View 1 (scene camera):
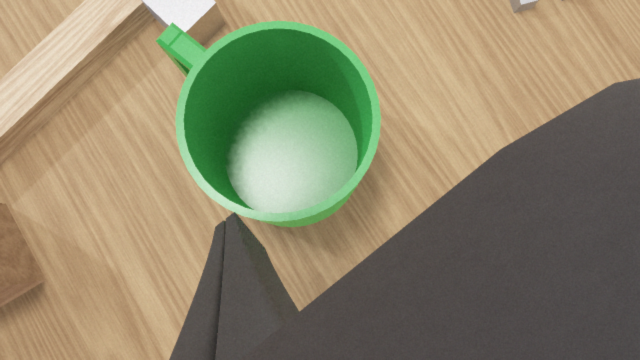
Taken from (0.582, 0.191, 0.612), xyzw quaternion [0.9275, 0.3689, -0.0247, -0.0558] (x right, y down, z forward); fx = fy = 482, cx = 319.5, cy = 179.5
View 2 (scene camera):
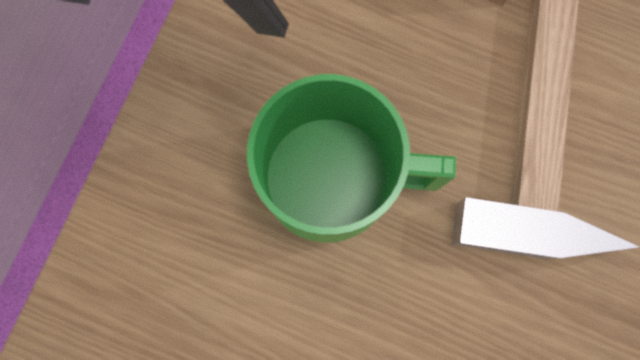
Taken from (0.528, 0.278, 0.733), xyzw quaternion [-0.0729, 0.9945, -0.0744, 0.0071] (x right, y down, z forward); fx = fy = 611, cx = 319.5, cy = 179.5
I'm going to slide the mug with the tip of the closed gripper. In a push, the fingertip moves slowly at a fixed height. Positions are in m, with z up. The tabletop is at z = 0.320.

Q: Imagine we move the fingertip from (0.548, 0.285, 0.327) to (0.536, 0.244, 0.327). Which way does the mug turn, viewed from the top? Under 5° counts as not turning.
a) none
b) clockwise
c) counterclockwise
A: a

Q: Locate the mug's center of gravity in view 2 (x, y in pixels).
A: (336, 169)
